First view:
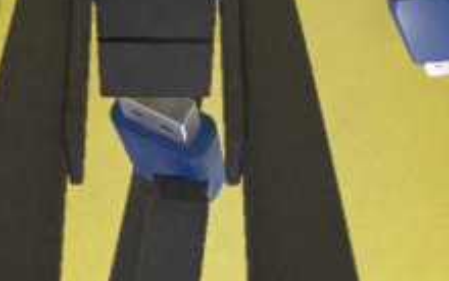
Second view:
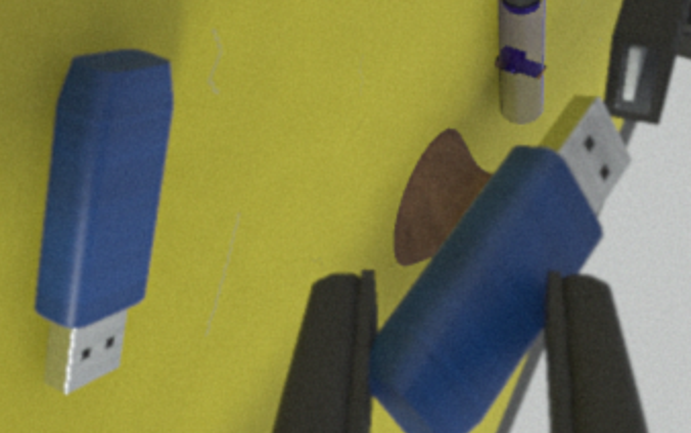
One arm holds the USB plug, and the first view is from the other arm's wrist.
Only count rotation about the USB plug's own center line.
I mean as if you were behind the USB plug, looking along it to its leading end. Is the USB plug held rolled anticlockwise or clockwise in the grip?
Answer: anticlockwise
